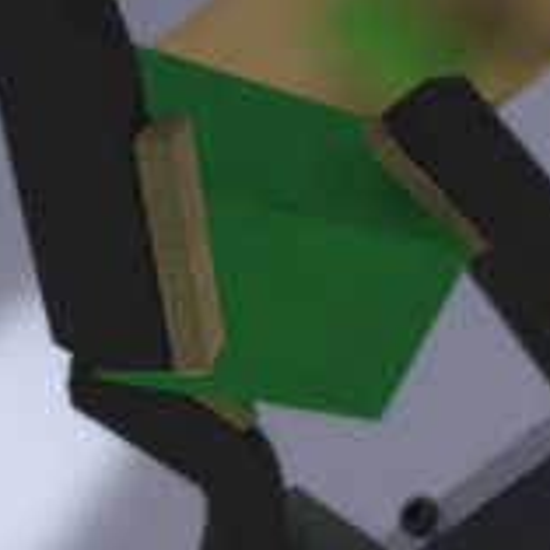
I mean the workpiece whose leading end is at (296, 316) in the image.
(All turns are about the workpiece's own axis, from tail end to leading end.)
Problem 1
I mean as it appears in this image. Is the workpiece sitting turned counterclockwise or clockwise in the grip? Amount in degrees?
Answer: Counterclockwise, 25°
